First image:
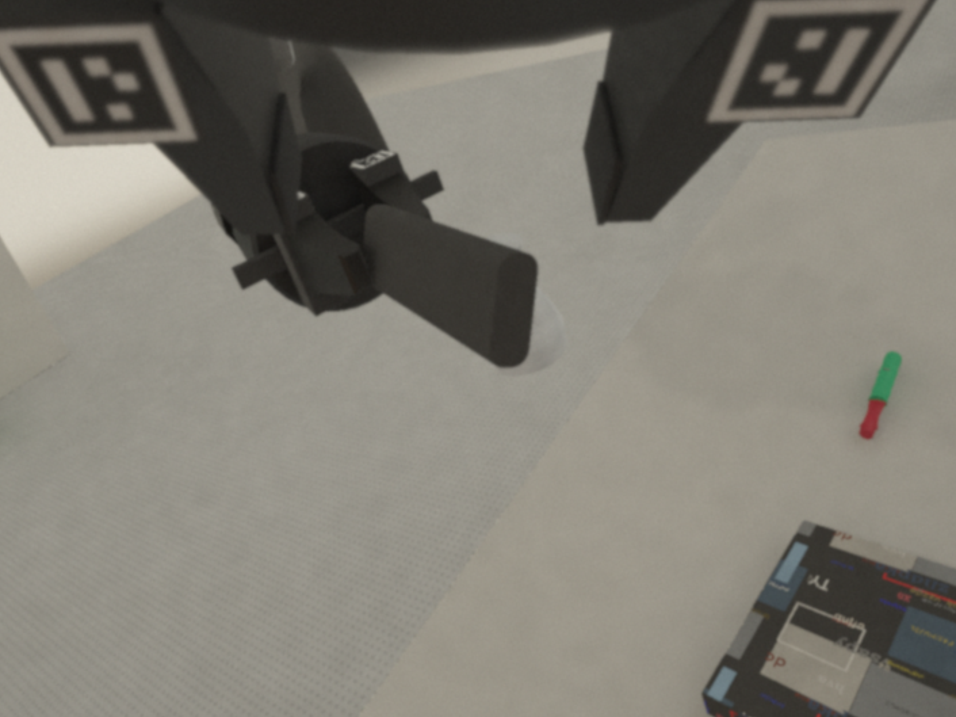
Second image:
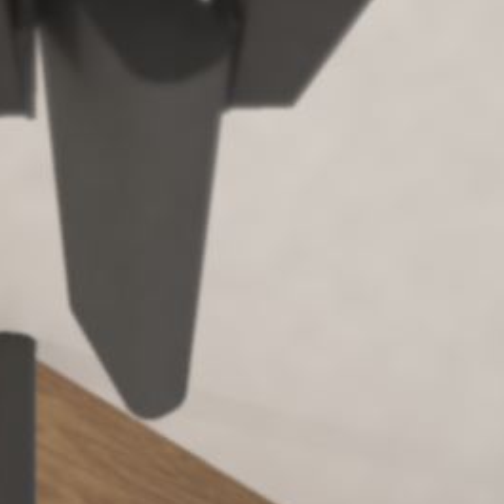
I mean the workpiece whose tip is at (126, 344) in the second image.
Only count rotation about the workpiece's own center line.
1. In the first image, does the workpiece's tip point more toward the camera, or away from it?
toward
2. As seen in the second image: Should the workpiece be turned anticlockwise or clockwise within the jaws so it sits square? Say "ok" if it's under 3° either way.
clockwise
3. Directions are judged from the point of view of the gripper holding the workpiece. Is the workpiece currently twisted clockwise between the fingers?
no
